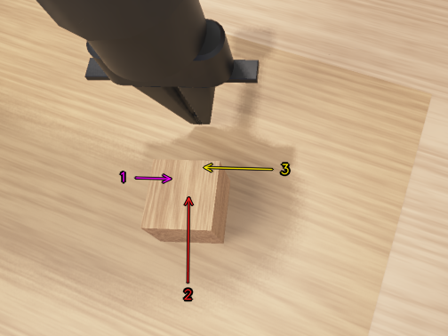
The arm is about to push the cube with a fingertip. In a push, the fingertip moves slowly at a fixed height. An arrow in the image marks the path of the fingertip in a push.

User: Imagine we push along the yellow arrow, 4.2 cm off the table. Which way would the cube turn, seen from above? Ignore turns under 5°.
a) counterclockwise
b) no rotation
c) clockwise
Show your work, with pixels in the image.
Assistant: The push goes from (272, 169) to (204, 167).
In the image, it goes mostly left.
The center of mass is at (189, 202). Projected to the push's height, it's at (183, 196).
The push's line passes above the center of mass.
Pushing left, above the center of mass, turns it counterclockwise.
Answer: a
